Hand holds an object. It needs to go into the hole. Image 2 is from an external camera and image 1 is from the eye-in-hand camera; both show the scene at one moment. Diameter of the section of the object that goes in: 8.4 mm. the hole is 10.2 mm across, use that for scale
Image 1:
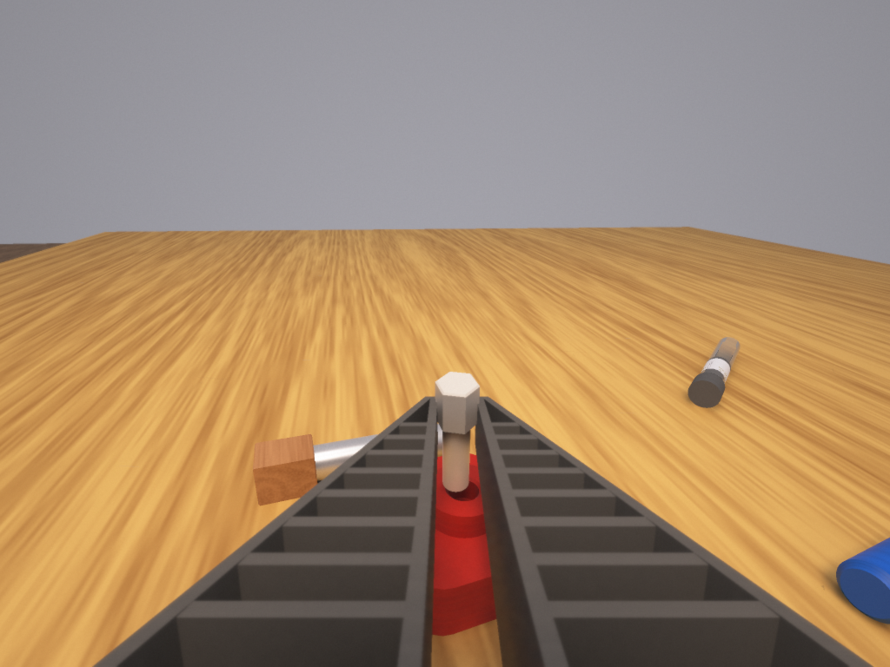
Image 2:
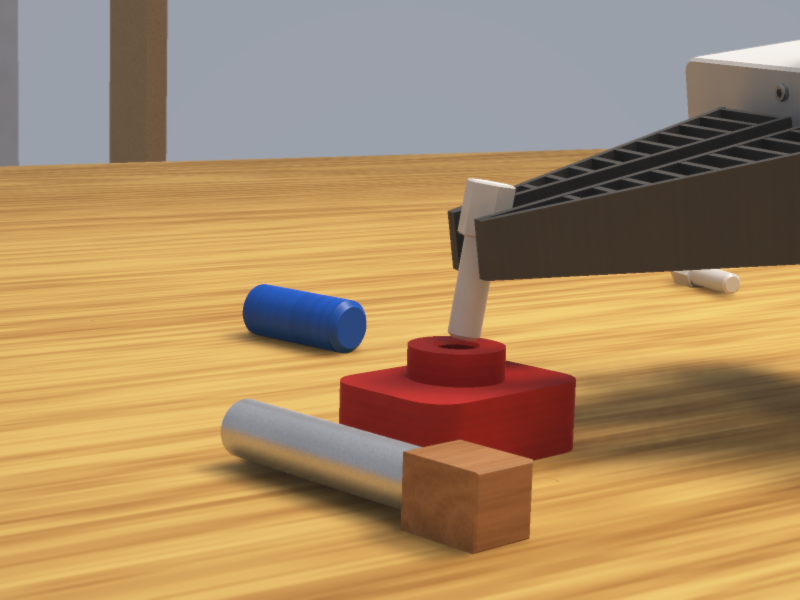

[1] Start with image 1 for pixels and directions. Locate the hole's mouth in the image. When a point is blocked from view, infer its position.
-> (463, 488)
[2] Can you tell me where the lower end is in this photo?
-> (455, 483)
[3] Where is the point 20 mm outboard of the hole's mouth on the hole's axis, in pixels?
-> (465, 435)
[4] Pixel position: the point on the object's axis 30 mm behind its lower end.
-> (456, 409)
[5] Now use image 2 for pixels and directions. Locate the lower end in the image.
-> (463, 337)
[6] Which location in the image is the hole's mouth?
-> (456, 344)
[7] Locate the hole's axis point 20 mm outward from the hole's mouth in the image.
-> (459, 266)
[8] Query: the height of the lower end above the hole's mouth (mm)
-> 2.2 mm
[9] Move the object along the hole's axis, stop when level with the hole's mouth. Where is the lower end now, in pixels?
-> (462, 346)
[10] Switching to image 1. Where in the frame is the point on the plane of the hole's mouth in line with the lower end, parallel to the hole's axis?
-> (455, 489)
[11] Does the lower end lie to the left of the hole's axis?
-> yes
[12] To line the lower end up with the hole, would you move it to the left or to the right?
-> right
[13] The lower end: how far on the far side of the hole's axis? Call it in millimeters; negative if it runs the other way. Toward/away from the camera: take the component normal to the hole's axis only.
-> -0.6
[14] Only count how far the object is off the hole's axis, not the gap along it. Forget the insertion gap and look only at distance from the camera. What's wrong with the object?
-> Too close to the camera.
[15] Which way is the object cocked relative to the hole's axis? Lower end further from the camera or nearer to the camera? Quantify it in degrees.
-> further, 9°
